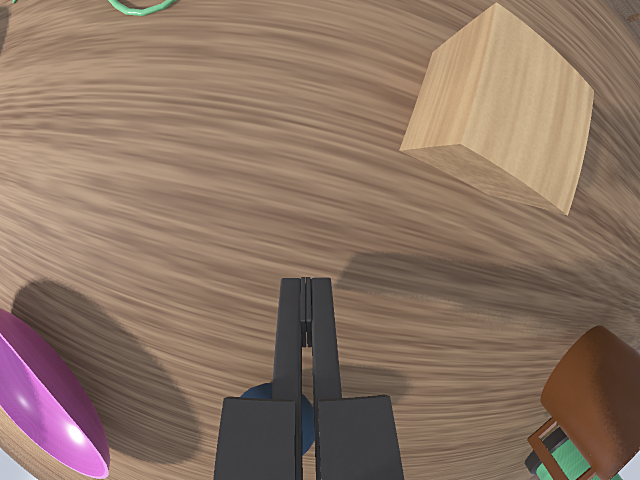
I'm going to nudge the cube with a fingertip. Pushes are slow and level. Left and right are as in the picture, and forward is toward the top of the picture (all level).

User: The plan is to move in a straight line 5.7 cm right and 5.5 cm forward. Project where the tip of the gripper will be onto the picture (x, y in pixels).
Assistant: (465, 141)

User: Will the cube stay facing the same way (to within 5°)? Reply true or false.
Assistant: true

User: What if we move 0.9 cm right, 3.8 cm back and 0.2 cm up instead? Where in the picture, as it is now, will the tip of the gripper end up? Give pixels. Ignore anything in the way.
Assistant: (330, 373)

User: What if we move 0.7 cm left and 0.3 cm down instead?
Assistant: (286, 287)

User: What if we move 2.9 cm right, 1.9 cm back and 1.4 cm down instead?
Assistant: (373, 315)
